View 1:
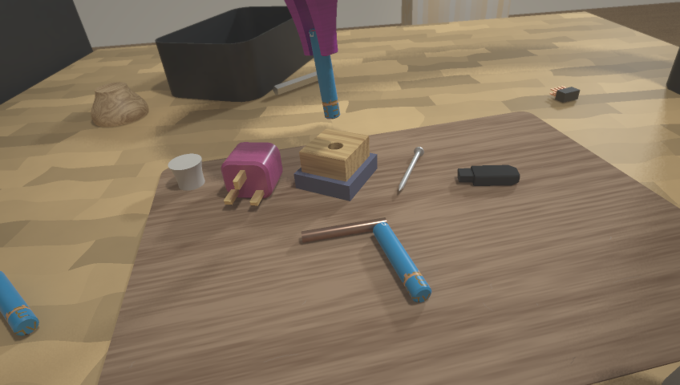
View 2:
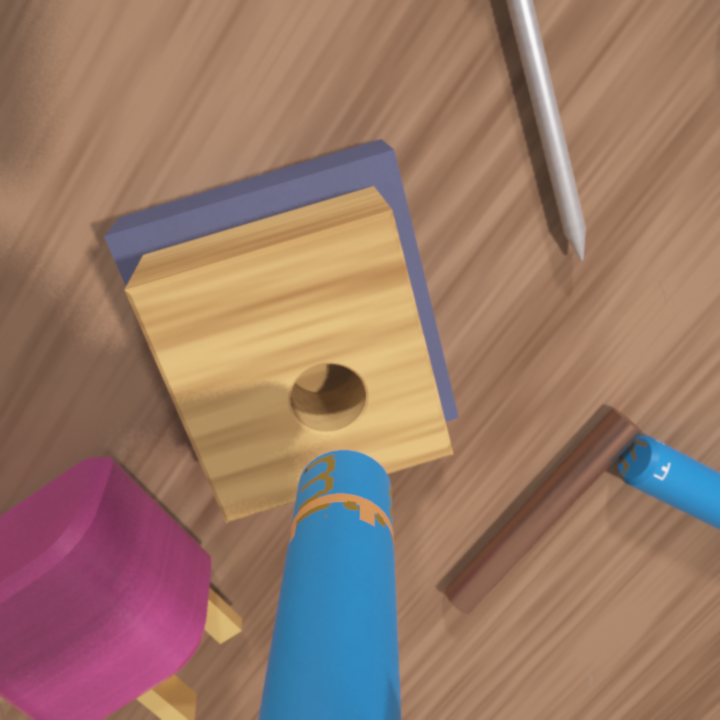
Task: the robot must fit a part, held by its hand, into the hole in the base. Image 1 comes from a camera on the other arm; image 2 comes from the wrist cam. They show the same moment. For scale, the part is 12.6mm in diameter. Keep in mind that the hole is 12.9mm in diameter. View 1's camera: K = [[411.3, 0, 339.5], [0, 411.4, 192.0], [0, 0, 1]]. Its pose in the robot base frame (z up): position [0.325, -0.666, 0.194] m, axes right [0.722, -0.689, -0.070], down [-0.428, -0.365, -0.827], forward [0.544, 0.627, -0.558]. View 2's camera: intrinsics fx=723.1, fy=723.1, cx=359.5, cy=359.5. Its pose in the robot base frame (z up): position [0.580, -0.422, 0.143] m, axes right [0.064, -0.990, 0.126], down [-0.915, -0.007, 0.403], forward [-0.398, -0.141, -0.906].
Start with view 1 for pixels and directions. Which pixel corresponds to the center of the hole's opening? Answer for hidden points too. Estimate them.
(335, 145)
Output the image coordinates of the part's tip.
(332, 117)
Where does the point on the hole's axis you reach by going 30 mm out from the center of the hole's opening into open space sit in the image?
(332, 112)
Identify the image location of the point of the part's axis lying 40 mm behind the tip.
(323, 66)
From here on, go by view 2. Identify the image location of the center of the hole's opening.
(328, 399)
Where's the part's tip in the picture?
(344, 485)
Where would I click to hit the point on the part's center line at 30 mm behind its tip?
(334, 654)
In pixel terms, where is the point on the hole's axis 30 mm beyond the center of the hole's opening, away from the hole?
(348, 503)
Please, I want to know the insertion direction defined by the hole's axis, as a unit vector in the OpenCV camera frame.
[-0.13, -0.40, 0.91]
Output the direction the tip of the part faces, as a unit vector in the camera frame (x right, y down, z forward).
[0.02, -0.39, 0.92]
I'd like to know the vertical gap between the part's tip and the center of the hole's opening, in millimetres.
25.8 mm
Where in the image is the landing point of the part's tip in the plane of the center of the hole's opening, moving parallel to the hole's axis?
(328, 399)
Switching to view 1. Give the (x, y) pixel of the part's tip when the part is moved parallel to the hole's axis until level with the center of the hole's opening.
(335, 145)
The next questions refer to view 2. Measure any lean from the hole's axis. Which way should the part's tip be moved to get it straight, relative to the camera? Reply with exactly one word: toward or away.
toward
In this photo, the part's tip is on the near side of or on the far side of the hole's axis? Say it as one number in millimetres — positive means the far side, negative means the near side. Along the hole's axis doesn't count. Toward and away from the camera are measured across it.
+0.1
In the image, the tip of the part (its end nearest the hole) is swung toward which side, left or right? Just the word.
right
